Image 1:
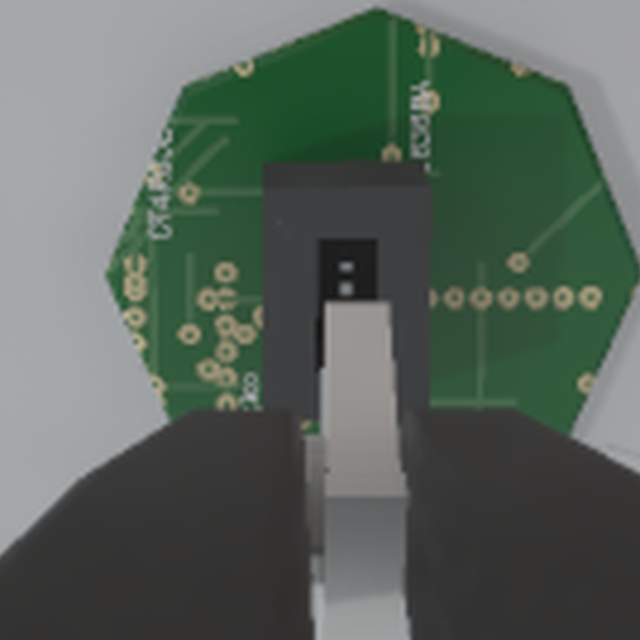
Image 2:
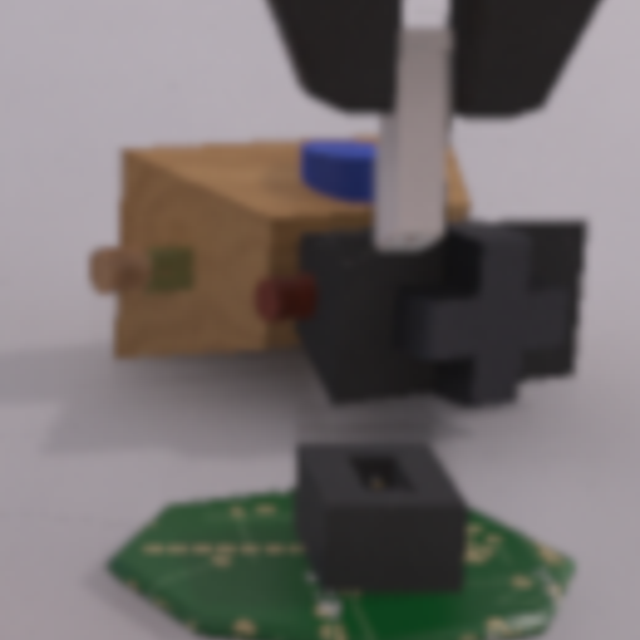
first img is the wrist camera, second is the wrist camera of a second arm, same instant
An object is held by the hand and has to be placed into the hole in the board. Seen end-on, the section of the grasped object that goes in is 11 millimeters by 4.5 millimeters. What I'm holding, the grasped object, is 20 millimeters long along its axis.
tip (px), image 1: [355, 361]
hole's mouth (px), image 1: [346, 305]
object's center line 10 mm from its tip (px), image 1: [359, 460]
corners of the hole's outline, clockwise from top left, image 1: [316, 239], [377, 239], [376, 371], [316, 372]
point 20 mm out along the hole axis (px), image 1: [357, 392]
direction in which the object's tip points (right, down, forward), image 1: [-0.01, -0.47, 0.88]
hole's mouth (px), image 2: [380, 473]
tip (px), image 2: [409, 241]
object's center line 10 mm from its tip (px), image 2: [410, 140]
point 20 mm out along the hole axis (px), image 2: [393, 280]
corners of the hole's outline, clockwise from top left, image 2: [346, 455], [395, 456], [416, 491], [364, 490]
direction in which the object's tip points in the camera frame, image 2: [-0.01, 1.00, -0.09]
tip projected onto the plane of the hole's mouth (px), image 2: [392, 485]
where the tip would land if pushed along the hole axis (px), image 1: [341, 258]
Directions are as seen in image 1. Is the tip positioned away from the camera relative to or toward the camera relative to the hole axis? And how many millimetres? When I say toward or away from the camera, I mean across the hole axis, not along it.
4 mm toward
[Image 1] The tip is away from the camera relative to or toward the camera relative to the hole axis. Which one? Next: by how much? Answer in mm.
4 mm toward
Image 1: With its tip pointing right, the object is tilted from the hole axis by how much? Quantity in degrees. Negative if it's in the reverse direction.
3
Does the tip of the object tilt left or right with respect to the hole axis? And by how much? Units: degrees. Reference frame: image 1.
3 degrees right
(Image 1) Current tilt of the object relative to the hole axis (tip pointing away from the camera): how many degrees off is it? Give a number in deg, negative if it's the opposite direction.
-20
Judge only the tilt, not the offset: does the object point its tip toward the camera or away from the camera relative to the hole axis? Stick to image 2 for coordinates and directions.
toward
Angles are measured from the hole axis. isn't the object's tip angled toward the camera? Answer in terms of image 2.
yes
